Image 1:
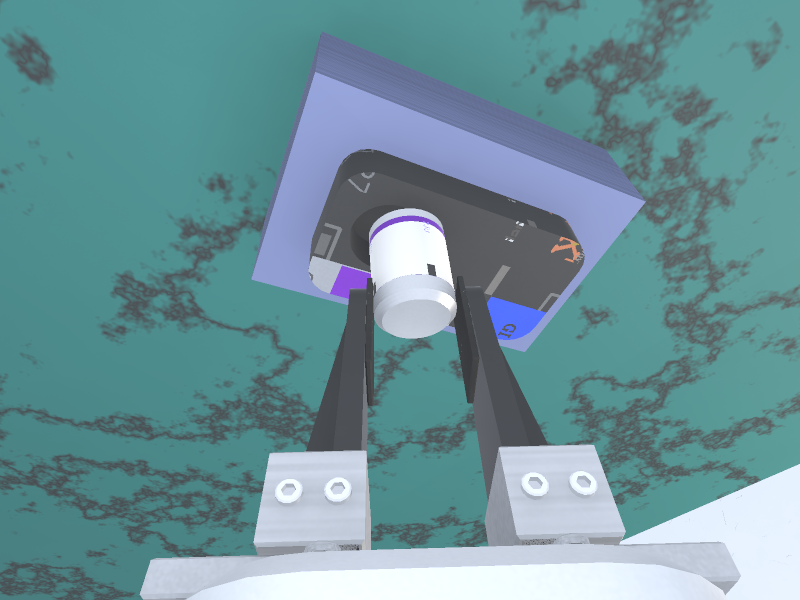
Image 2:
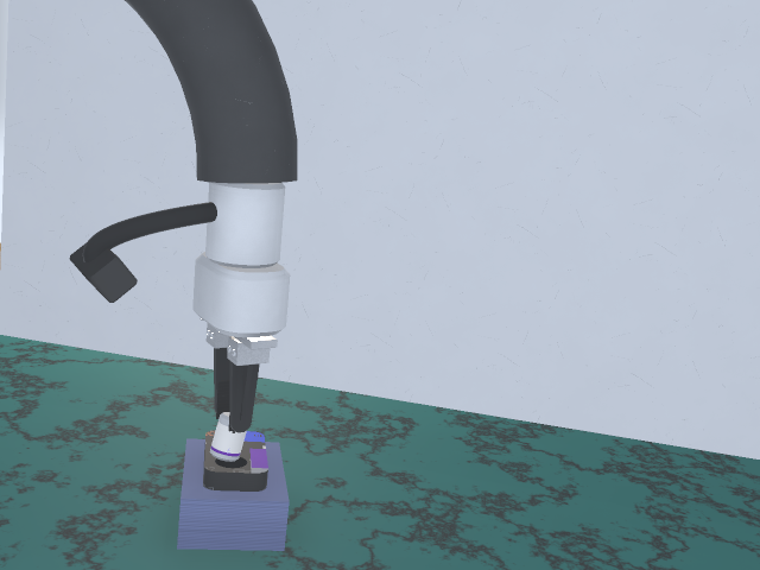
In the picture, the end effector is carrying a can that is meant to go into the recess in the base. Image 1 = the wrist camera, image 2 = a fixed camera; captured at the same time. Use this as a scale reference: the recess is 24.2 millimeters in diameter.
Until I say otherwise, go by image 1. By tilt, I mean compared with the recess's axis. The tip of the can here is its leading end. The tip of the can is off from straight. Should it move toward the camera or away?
away
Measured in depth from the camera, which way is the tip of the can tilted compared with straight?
Toward the camera
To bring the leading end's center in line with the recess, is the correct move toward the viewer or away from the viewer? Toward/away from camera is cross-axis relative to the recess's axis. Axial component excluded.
Away
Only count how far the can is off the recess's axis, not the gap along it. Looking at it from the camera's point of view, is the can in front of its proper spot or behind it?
front
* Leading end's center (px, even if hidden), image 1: (405, 230)
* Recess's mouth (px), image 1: (388, 238)
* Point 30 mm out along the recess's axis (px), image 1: (393, 302)
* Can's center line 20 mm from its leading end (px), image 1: (411, 282)
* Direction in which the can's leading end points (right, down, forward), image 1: [-0.08, -0.80, 0.59]
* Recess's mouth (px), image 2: (231, 461)
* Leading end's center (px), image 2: (223, 457)
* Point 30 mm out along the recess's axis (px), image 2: (234, 424)
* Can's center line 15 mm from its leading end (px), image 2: (229, 438)
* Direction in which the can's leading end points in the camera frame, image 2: [-0.28, 0.96, 0.05]
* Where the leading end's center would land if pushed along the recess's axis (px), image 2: (223, 459)
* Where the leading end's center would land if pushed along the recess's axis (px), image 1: (405, 227)
